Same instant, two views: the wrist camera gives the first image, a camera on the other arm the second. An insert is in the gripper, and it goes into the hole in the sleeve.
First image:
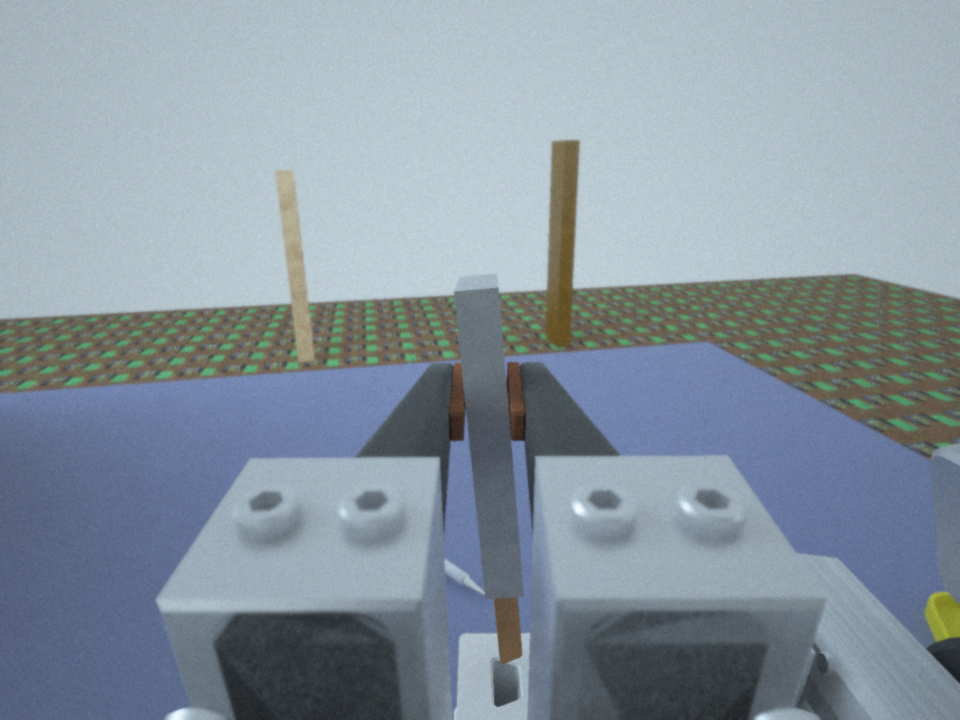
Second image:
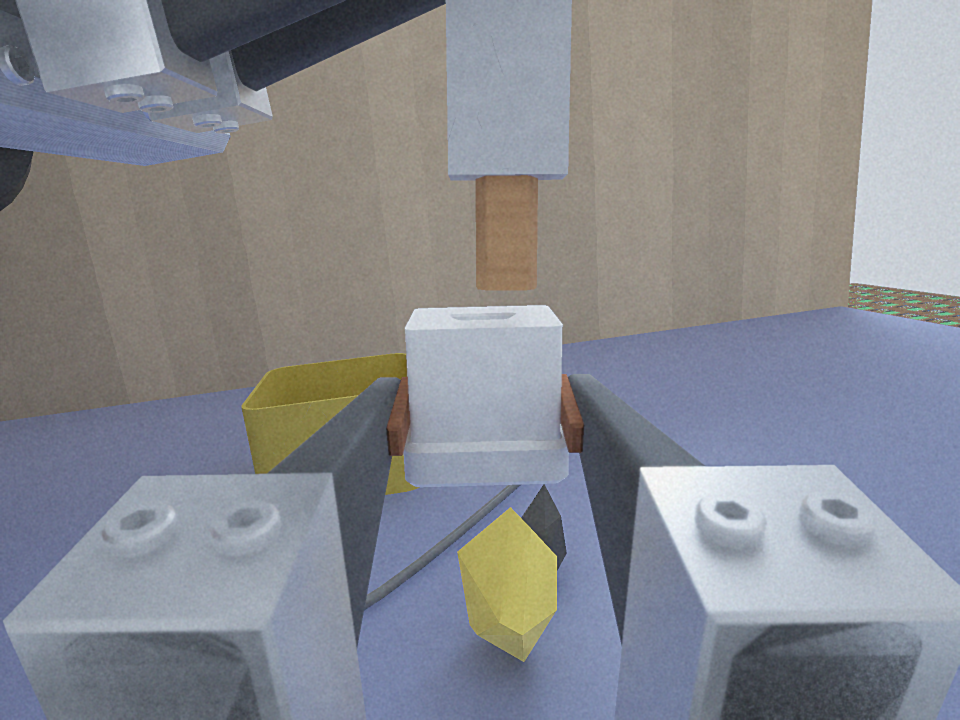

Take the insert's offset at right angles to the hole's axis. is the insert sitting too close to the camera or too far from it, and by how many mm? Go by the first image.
too far from the camera, 4.5 mm

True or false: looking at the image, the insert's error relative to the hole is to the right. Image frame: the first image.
True

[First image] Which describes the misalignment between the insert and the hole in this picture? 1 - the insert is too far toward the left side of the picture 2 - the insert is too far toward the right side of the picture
2

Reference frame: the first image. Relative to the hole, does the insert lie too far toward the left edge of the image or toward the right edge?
It lies too far toward the right edge.

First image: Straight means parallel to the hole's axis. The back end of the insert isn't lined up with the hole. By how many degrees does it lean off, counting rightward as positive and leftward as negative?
-5°

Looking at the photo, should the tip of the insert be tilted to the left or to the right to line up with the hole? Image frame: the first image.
To the left.

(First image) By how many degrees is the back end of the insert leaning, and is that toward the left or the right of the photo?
5°, toward the left.
